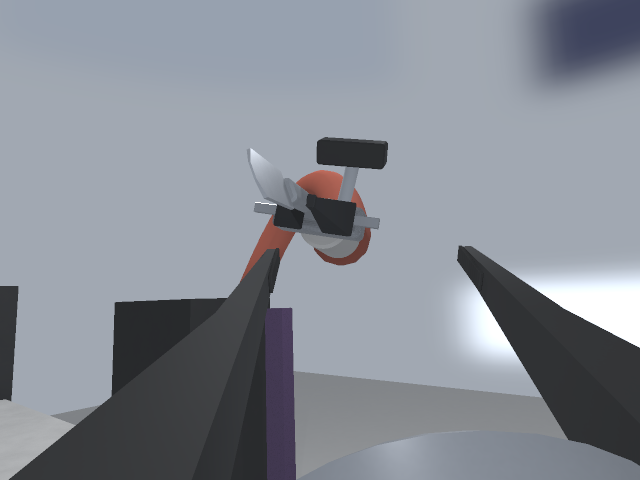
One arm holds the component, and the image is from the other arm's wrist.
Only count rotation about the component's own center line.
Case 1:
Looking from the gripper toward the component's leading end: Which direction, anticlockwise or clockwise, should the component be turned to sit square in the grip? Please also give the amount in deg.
28.3 degrees anticlockwise
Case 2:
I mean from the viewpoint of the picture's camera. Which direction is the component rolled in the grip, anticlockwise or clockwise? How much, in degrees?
28.3 degrees anticlockwise
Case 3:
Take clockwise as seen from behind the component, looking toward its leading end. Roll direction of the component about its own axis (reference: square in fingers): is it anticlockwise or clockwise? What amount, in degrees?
28.3 degrees clockwise
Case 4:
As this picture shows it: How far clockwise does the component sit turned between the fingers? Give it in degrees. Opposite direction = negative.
-28.3
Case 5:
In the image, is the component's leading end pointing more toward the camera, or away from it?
toward
